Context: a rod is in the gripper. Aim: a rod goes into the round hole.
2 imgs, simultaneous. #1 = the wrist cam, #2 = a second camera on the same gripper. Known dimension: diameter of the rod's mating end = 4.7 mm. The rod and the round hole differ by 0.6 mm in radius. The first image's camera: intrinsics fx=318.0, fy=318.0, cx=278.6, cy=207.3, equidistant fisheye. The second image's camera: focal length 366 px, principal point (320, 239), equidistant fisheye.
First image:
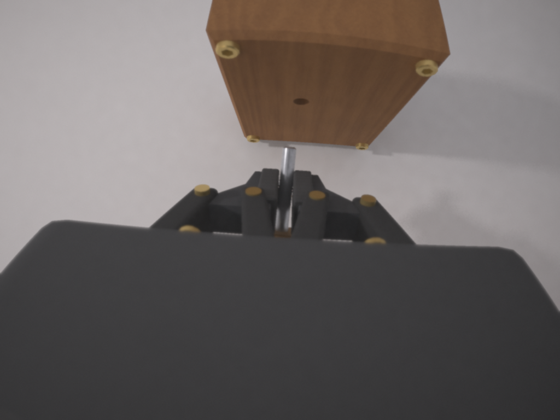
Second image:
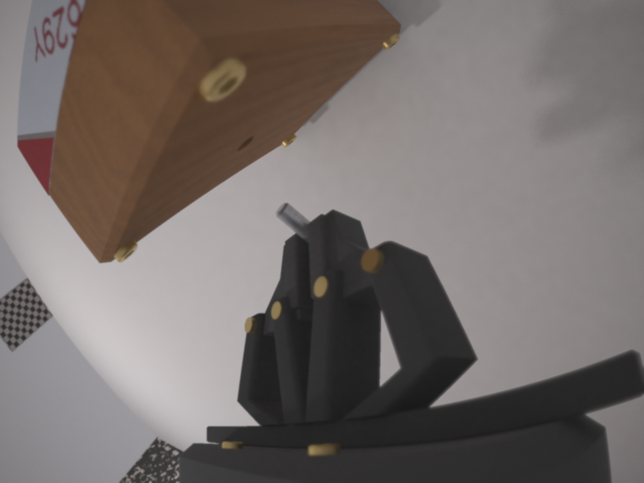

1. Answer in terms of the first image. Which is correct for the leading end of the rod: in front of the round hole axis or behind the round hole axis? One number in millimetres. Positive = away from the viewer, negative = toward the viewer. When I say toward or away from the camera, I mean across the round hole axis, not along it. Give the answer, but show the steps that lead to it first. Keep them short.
The first image: tip at (289, 146), round hole at (301, 101)
The second image: tip at (280, 208), round hole at (245, 143)
Let g be the gap along the axis, d the offset away from the first image's camera, and s the offset to the right in the first image
s ≈ -3.2 mm
In the first image it looks 15.5 mm out along the axis: 0.91 g + 0.42 d + 0.01 s = 15.5
In the second image it looks -4.3 mm across the axis (right is positive): 0.67 d + 0.74 s = -4.3
Solving: g = 18.4 mm, d = -2.9 mm
Answer: -2.9
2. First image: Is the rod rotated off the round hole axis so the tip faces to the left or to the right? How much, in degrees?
2 degrees right
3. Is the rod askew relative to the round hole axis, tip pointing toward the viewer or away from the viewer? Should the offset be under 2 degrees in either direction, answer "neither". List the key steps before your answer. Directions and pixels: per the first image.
If it were straight, the rod would be seen about 73° from end-on
It's seen about 88° from end-on
Its tail end leans 88 - 73 = 15° away from the viewer, so its tip points toward the viewer
Answer: Toward
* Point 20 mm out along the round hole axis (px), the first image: (298, 153)
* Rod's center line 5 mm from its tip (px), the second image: (294, 220)
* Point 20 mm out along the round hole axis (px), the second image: (296, 201)
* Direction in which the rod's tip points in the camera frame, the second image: [-0.72, -0.60, -0.35]
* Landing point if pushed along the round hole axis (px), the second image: (233, 154)
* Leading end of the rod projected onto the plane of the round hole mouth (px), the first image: (292, 97)
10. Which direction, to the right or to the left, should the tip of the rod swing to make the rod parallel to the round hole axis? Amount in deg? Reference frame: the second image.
8 degrees right
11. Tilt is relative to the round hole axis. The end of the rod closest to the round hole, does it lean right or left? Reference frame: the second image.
It leans left.
